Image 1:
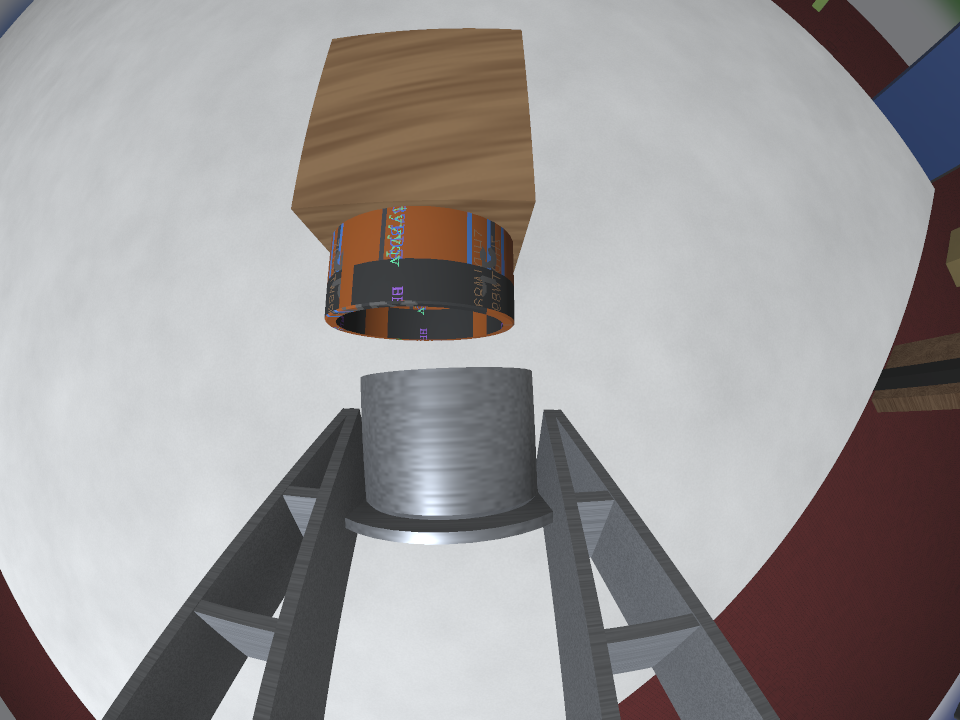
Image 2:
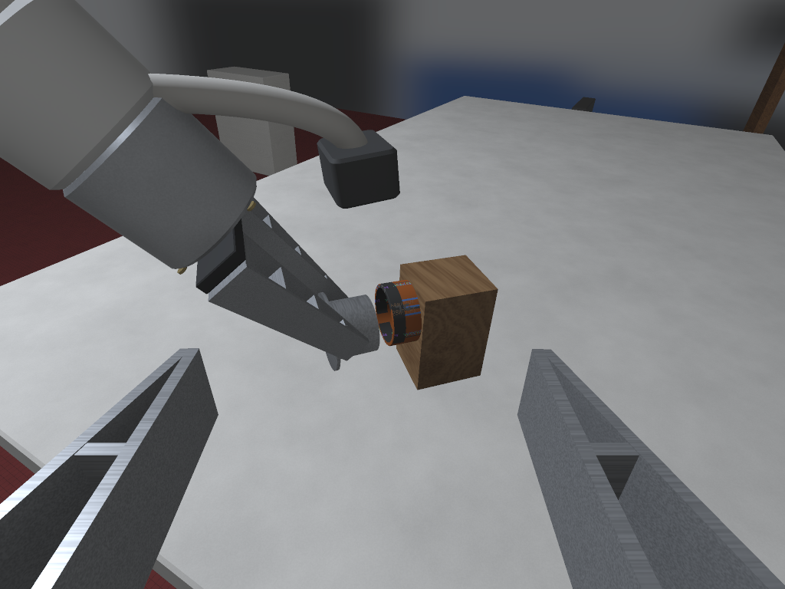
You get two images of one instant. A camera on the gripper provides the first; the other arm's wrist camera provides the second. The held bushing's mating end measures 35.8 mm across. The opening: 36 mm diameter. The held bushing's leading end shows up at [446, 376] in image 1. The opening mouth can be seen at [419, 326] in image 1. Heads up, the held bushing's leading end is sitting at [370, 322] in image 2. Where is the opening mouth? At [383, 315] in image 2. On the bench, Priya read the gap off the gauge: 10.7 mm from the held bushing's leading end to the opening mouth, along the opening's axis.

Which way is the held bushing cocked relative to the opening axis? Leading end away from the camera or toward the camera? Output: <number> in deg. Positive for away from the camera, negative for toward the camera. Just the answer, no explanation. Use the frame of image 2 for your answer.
2

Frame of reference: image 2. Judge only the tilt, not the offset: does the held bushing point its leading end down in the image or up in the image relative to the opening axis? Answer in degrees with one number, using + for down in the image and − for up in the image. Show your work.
Leading end at [370, 322]
10 mm back along its center line: [354, 325]
If it were straight, that would be at [354, 325]
The difference has a component of 0.5 px down in the image
At about 1.61 px/mm, that's 0.5 / 1.61 = 0.3 mm
Its back end leans asin(0.3 / 10) = 2° that way, so its leading end points up in the image
Final answer: -2

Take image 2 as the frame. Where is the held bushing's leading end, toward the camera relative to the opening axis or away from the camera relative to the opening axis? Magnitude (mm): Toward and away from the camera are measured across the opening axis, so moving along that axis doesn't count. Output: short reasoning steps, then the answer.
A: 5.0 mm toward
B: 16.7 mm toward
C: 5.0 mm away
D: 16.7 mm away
Image 2: leading end at [370, 322], opening at [383, 315]
Image 1: leading end at [446, 376], opening at [419, 326]
Let g be the gap along the axis, d the offset away from image 2's camera, and s the offset downward in image 2
s ≈ 3.2 mm
In image 2 it looks 9.1 mm out along the axis: 0.97 g + 0.25 d = 9.1
In image 1 it looks 5.8 mm across the axis (right is positive): -0.69 d + 0.73 s = 5.8
Solving: g = 10.7 mm, d = -5.0 mm
Final answer: A
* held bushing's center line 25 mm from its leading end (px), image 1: [451, 494]
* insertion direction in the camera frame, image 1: [0.00, -0.99, 0.12]
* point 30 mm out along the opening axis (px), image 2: [337, 323]
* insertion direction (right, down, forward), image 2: [0.95, -0.15, 0.28]
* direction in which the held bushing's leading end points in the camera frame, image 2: [0.93, -0.18, 0.32]
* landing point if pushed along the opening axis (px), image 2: [386, 319]
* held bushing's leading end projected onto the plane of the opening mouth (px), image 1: [446, 325]

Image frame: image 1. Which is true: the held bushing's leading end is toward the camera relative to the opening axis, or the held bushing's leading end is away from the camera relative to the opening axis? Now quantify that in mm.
toward, 1.2 mm
